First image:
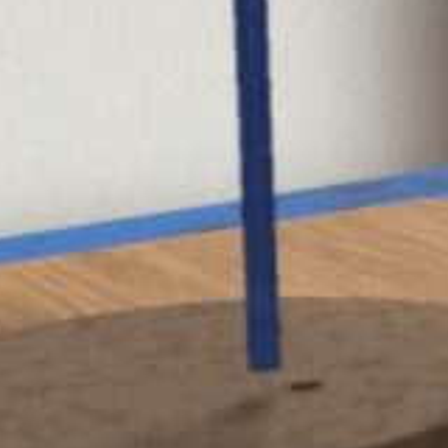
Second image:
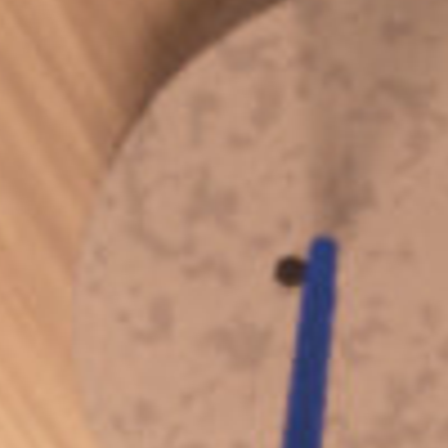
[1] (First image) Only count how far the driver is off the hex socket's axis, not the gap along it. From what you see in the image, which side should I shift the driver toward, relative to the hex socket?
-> The right

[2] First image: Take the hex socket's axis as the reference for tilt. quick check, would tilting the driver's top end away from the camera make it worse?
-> yes

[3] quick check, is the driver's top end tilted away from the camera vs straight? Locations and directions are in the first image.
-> yes

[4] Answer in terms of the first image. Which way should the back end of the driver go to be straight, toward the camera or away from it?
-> Toward the camera, by 6°.

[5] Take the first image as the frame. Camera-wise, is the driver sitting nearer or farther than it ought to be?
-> nearer

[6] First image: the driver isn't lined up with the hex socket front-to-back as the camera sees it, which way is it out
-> forward, toward the camera

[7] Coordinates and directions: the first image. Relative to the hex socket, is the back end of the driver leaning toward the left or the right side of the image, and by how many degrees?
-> Toward the right side, 3 degrees

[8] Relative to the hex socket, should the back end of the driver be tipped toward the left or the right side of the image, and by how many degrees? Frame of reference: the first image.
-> Toward the left side, 3 degrees
